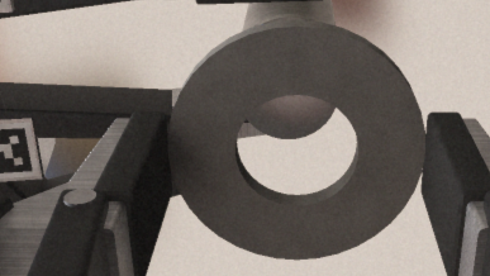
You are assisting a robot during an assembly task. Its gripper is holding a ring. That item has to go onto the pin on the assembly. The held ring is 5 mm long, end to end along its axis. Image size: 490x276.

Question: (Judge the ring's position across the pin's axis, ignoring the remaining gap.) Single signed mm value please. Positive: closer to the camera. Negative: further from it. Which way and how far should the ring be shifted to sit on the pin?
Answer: 3
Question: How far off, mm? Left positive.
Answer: -2 mm
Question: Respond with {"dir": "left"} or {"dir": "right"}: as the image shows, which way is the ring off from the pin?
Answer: {"dir": "right"}
